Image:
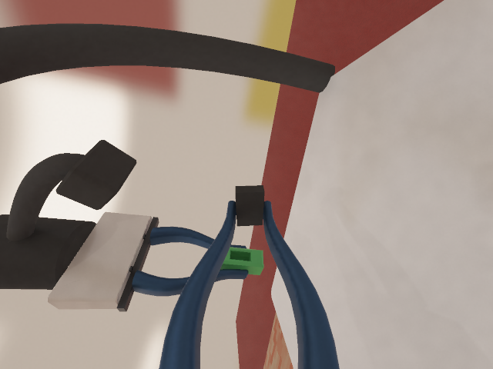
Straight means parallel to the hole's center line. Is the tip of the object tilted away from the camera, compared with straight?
No
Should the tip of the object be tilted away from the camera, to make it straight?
Yes
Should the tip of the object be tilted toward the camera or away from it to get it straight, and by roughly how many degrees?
Away from the camera, 3°
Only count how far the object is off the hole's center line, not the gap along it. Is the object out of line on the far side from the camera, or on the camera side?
On the camera side, 3 mm.
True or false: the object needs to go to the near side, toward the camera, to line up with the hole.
False
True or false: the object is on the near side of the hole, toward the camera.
True
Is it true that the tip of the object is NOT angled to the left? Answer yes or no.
yes
